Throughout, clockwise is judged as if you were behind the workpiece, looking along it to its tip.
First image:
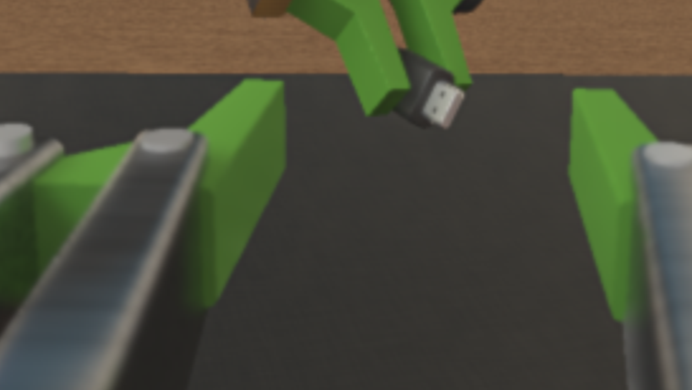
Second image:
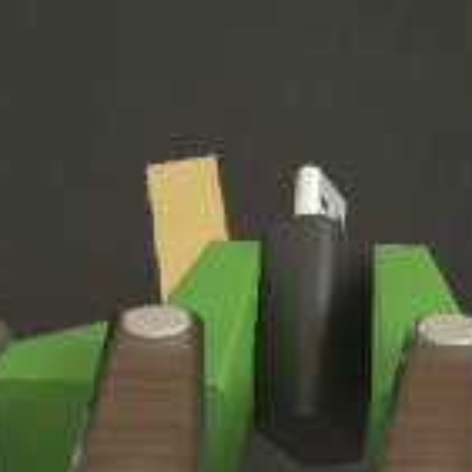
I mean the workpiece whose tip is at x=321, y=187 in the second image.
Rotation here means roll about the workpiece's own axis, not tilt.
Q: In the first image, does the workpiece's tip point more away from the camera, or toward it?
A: Toward

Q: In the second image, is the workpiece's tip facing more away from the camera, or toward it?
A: Away

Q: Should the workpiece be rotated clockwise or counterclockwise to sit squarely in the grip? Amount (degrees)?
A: Clockwise, 24°

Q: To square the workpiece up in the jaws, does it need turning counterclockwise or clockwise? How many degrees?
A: Clockwise, 24°
